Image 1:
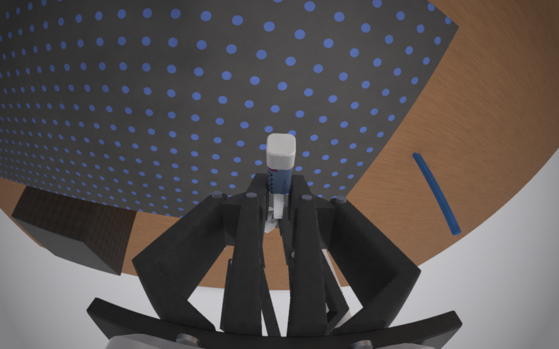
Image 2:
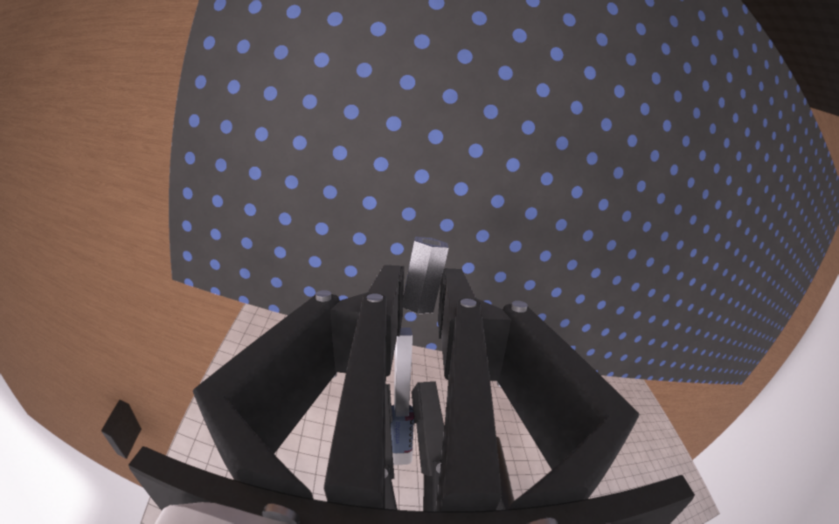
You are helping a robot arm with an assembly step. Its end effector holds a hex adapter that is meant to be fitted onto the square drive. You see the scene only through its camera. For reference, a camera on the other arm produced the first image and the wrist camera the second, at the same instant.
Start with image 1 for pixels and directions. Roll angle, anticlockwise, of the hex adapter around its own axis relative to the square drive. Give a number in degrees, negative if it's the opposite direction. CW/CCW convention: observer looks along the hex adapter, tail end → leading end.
-10
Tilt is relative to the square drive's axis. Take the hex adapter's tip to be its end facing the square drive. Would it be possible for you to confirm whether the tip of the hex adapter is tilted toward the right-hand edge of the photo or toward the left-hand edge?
It is tilted toward the right-hand edge.
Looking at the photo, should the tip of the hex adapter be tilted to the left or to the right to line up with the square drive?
To the left.
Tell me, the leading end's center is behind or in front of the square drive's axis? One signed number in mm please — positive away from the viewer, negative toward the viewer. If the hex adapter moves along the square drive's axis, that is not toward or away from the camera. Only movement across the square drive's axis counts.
3.3
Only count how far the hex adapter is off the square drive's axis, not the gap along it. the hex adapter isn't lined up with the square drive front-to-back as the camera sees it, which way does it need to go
forward, toward the camera
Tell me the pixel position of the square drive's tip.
(277, 214)
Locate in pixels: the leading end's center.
(270, 214)
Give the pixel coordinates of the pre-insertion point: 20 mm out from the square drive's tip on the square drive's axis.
(277, 223)
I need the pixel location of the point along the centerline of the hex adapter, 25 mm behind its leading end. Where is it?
(266, 224)
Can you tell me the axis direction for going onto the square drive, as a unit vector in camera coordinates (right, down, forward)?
[0.02, -0.52, -0.85]
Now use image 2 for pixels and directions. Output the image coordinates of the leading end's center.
(417, 306)
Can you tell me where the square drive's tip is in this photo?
(403, 331)
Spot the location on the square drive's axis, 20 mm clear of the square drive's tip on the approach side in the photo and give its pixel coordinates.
(405, 285)
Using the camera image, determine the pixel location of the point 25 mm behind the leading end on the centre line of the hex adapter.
(430, 246)
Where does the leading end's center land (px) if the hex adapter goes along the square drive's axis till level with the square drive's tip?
(416, 327)
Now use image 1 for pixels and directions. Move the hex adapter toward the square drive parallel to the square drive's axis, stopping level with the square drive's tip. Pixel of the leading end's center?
(270, 210)
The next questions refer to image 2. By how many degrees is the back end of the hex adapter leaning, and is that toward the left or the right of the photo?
8°, toward the right.
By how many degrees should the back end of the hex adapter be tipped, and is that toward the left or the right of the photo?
8°, toward the left.
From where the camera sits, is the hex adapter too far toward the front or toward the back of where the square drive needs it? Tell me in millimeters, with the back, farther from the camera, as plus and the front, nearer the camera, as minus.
+4.0 mm
